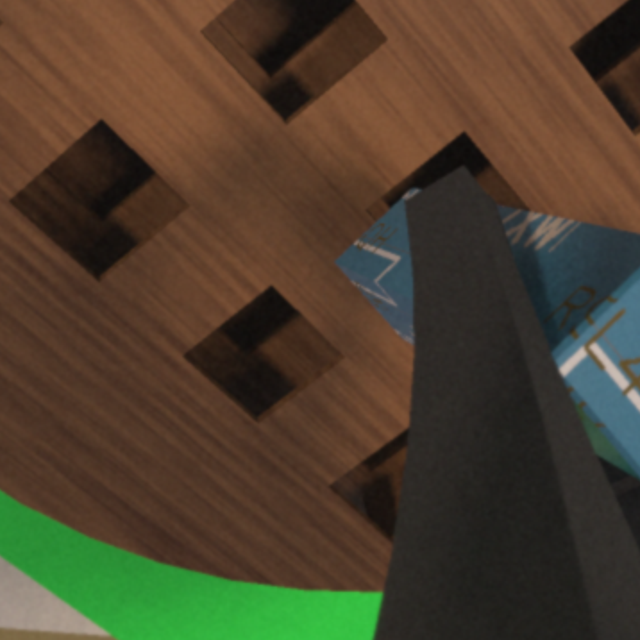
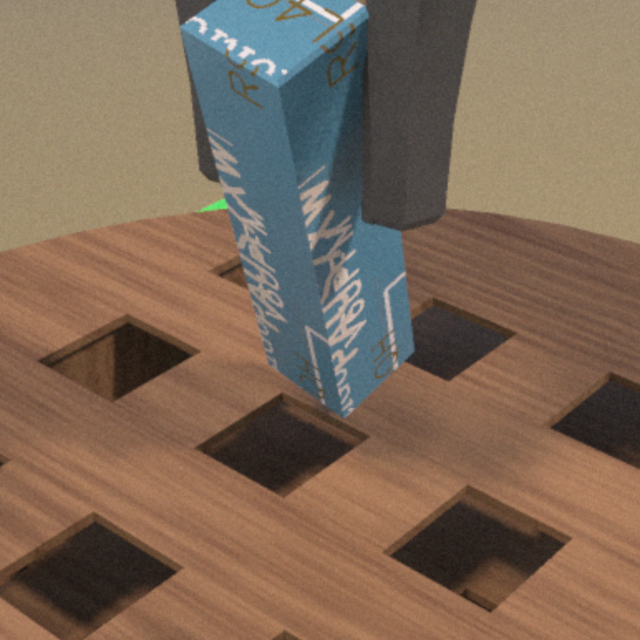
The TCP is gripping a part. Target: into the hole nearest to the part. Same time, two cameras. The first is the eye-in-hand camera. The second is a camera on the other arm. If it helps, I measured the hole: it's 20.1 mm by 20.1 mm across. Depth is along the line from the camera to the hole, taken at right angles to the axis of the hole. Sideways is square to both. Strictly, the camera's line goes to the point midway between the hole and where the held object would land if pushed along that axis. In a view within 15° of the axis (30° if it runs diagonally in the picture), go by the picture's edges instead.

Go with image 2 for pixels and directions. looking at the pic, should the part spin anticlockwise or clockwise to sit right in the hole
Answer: anticlockwise
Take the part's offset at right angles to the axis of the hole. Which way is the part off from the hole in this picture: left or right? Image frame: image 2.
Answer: right
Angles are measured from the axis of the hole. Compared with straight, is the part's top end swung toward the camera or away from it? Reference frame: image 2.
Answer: The top end is swung toward the camera.
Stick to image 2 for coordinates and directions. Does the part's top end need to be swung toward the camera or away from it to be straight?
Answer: The top end needs to be swung away from the camera.
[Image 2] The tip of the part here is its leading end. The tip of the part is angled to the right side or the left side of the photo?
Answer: It is angled to the right side.
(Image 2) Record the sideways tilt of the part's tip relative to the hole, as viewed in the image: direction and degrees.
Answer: Right, 5°
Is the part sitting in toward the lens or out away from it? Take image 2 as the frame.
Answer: out
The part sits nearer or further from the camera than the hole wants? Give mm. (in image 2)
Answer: Further, 2.2 mm.
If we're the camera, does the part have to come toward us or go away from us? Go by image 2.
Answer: toward us
